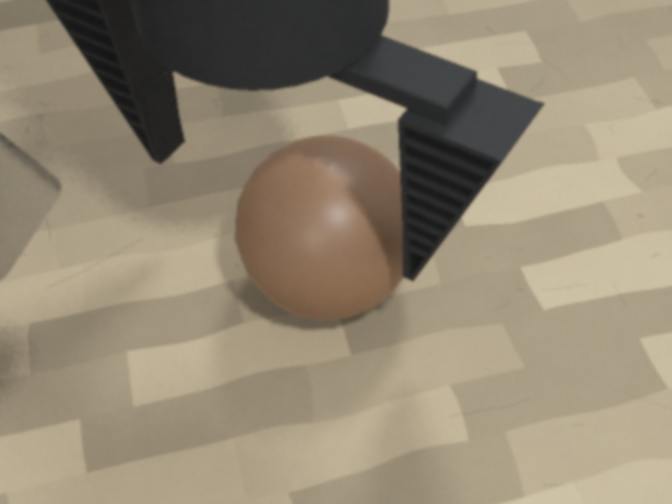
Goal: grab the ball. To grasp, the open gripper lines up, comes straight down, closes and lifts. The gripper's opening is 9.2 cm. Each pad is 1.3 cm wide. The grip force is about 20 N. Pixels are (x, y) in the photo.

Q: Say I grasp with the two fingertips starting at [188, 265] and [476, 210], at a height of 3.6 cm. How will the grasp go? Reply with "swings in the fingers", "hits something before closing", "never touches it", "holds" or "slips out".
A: holds
